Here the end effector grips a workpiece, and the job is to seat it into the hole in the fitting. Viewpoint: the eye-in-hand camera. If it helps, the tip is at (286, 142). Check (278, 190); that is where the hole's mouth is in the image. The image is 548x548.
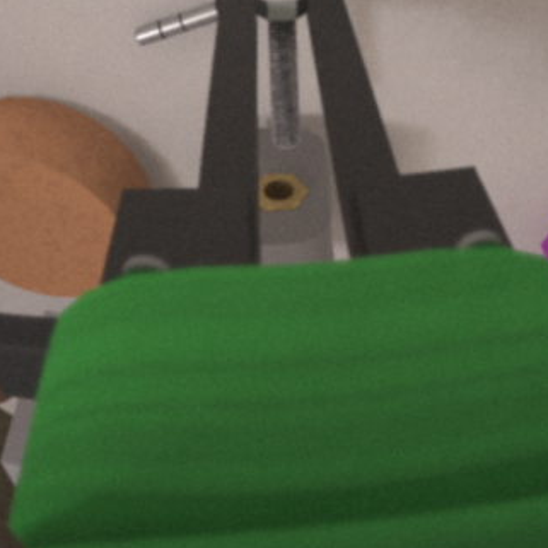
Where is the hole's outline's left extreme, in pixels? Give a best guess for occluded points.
(263, 191)

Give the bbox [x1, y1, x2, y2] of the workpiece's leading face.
[273, 135, 300, 148]

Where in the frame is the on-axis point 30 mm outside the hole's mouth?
(272, 110)

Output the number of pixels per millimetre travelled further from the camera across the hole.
2.3

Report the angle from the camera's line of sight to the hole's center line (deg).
47

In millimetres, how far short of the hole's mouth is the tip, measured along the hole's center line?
16.8 mm

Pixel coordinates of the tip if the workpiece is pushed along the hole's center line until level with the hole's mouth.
(289, 184)

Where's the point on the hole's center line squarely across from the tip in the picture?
(275, 147)

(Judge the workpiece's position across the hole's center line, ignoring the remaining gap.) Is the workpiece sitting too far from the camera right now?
Yes

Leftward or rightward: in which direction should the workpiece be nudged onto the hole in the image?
Leftward

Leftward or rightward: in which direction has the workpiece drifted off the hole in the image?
Rightward

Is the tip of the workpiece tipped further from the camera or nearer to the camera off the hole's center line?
nearer

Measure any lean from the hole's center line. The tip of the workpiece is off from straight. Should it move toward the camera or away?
away
